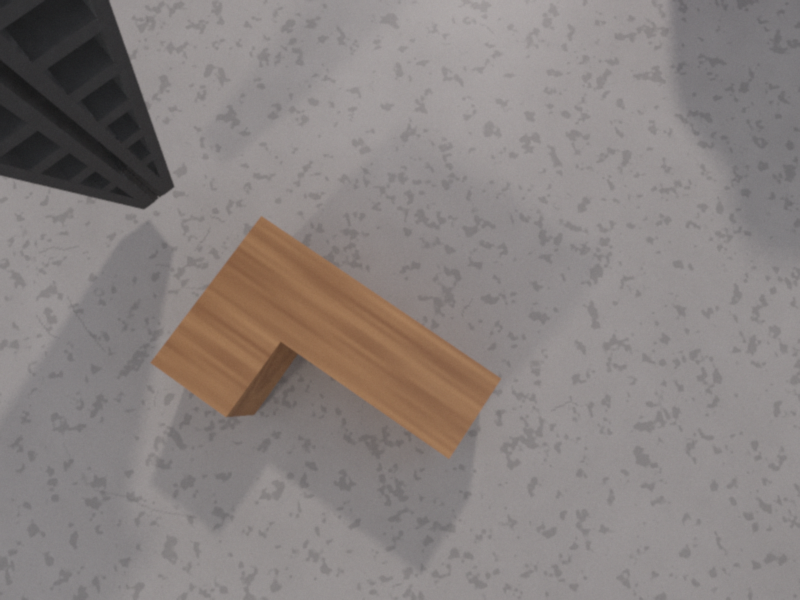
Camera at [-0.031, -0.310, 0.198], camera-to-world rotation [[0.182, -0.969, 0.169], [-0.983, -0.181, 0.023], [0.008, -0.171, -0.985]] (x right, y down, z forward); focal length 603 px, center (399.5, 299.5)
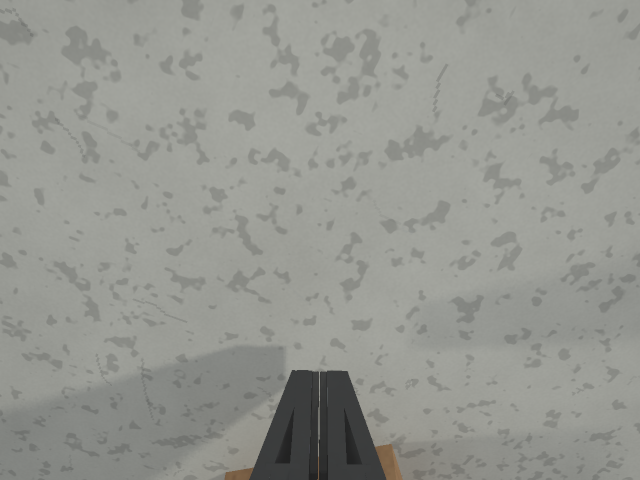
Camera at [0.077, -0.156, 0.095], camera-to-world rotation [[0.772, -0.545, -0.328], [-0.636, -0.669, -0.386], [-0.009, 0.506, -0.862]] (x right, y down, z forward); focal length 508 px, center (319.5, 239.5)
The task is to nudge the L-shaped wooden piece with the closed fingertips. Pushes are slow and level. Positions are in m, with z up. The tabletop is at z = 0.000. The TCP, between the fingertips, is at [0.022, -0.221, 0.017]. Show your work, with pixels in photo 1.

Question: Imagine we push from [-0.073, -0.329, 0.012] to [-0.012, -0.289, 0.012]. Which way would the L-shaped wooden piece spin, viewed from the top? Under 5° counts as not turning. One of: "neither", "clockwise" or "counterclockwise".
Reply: Center of mass: [327, 343]
Path: [430, 560] to [337, 330]
Looking along the push, its line passes 0.004 m right of the center of mass.
The fingertip meets that side 57° from head-on, so it slides along it, and the force ends up right of the center of mass.
That turns it counterclockwise.
Answer: counterclockwise
